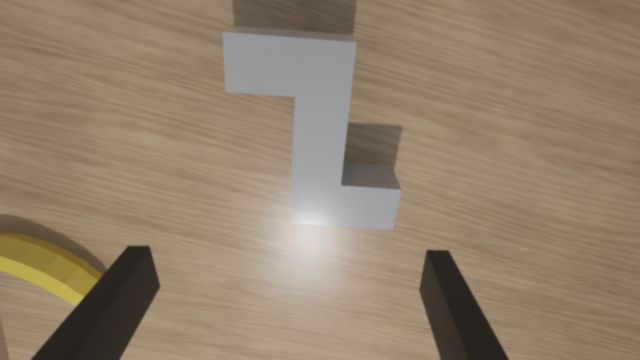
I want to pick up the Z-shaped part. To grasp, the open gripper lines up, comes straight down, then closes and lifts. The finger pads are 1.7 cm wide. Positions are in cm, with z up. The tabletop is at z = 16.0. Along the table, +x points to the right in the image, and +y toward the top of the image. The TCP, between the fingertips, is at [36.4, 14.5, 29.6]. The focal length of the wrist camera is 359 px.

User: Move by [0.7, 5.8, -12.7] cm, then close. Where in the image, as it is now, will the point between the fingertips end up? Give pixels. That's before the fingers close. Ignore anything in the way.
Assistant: [318, 25]

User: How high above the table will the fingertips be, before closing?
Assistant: 0.9 cm

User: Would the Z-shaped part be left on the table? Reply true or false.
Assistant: true
